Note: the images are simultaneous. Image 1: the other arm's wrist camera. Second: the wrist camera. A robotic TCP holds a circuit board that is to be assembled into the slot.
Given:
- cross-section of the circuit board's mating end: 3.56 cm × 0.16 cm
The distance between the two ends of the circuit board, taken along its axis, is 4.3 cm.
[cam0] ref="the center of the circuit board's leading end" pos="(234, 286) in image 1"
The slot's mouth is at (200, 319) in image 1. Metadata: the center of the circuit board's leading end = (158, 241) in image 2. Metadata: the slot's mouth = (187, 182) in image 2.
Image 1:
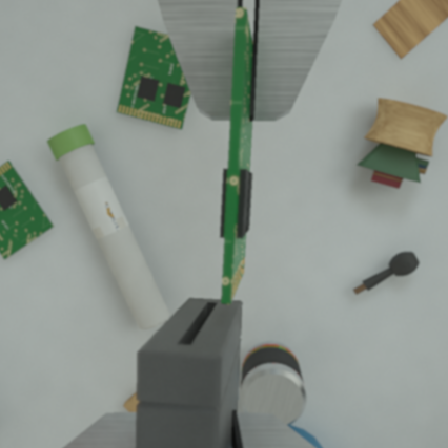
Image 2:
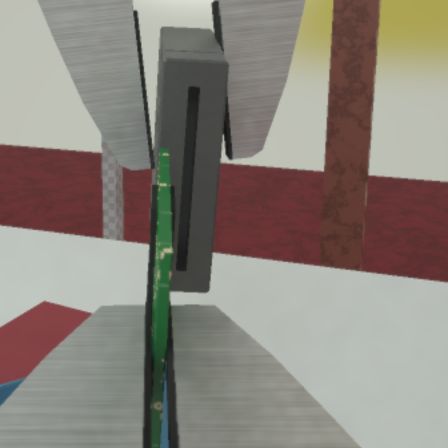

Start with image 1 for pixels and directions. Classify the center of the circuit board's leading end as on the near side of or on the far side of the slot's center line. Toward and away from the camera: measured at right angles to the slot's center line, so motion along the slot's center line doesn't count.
Far side
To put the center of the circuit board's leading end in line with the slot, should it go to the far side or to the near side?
Near side
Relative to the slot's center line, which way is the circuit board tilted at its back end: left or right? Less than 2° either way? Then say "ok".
ok
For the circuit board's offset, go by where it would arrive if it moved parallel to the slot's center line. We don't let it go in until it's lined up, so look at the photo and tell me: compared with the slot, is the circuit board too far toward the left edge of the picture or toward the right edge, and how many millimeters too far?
Toward the right edge, 5.7 mm
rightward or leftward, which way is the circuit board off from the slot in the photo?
rightward
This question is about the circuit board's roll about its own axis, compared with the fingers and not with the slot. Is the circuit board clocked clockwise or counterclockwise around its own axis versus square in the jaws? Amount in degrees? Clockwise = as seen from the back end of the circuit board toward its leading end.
3° clockwise
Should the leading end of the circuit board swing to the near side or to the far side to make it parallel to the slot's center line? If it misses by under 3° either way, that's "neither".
neither
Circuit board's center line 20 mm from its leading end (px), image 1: (240, 175)
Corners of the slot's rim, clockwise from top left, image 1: (207, 302), (217, 302), (191, 345), (176, 344)
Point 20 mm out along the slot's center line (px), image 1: (204, 200)
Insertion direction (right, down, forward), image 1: [-0.03, 0.99, 0.16]
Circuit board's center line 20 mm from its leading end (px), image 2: (158, 294)
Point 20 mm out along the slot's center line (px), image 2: (193, 227)
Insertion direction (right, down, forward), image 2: [0.00, -0.33, 0.94]
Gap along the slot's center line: 4.6 mm
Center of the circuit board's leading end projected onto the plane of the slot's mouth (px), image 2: (158, 231)
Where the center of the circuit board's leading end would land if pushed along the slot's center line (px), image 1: (233, 310)
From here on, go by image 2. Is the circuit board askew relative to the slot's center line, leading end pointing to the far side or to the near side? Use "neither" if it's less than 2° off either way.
neither
